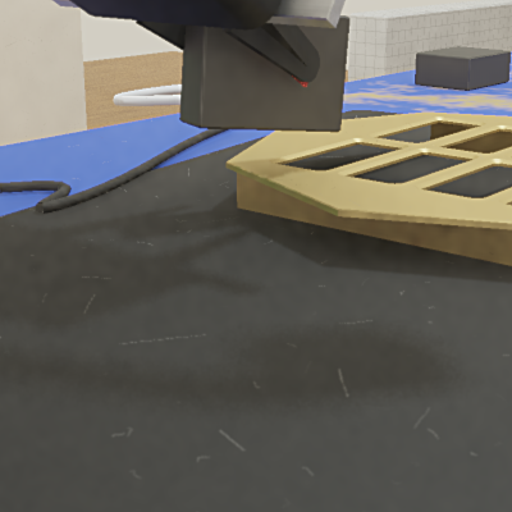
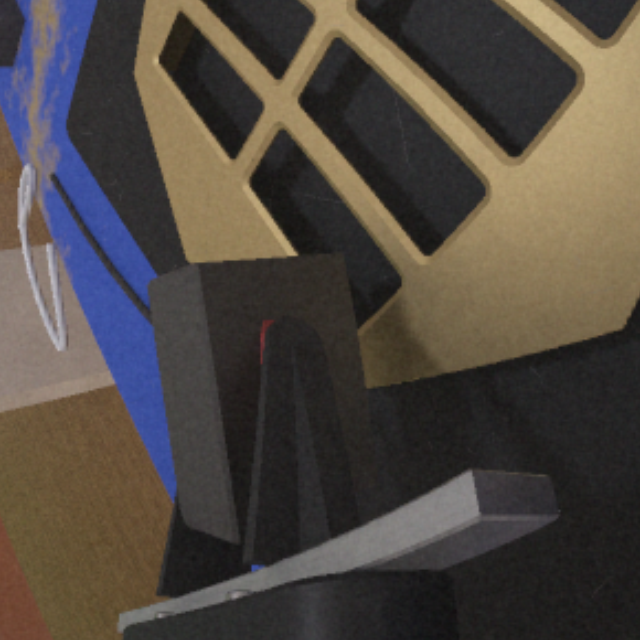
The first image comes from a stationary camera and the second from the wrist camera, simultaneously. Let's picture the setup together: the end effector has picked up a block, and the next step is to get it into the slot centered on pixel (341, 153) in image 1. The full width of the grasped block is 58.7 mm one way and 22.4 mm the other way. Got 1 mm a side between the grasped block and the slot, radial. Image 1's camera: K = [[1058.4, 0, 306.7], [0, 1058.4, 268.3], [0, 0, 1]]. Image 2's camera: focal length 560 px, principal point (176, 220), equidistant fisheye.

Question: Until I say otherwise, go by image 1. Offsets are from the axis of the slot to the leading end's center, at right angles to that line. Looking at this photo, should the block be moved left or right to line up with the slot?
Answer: It should be moved right.
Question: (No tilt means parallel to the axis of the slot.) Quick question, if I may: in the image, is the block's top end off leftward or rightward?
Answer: It is off 4° rightward.
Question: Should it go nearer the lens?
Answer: No
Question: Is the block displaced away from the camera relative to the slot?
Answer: No
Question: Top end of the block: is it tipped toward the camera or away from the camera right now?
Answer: away
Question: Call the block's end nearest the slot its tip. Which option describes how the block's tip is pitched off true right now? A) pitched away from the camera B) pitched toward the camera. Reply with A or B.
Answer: B
